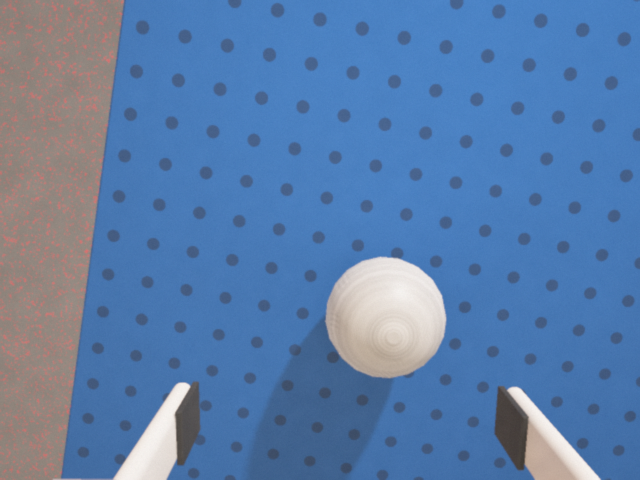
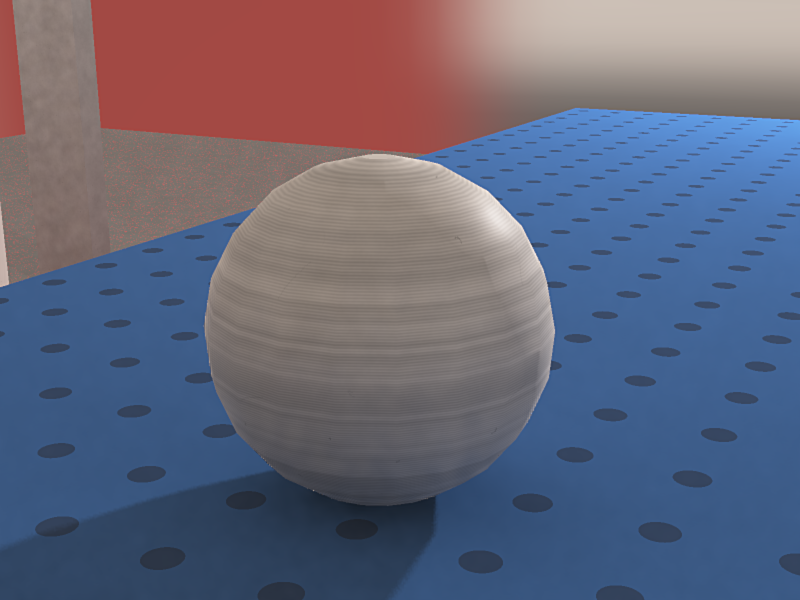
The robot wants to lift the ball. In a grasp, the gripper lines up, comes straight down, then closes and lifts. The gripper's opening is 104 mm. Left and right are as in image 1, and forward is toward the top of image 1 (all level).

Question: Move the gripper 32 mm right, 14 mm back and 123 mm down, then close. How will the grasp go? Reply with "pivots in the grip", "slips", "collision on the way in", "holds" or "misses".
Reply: holds

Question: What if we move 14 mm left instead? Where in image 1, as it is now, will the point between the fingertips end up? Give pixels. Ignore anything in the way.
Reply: [308, 407]

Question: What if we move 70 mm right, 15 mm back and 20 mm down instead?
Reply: [520, 417]

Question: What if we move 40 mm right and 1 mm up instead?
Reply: [462, 409]

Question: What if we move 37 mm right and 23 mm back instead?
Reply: [450, 466]

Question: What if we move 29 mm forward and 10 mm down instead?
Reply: [346, 318]

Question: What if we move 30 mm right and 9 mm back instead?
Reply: [430, 430]

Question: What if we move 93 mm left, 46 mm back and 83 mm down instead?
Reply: [166, 408]
